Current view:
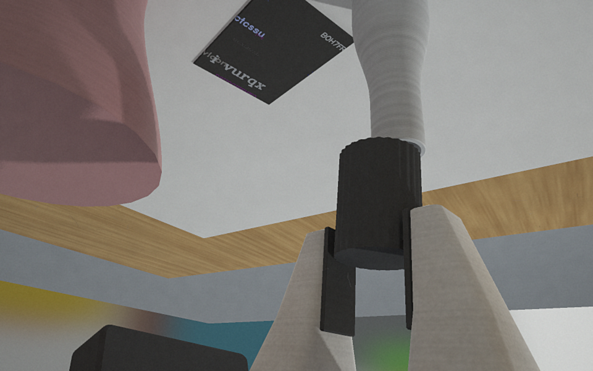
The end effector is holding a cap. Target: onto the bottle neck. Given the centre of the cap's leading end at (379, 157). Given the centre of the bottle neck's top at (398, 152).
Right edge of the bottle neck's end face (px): (426, 150)
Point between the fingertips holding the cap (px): (376, 225)
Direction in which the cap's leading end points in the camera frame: [0.09, -0.91, 0.41]
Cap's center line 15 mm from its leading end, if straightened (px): (381, 210)
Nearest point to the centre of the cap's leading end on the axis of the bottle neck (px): (400, 172)
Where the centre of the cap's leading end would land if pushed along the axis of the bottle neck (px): (378, 136)

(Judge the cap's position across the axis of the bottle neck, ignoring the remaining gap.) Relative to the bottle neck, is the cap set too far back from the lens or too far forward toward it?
Too far forward toward the lens, 9.2 mm.

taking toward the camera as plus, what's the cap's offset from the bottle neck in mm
+9.2 mm

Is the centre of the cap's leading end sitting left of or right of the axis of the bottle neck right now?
Left

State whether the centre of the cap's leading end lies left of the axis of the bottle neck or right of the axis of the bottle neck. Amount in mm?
5.3 mm left
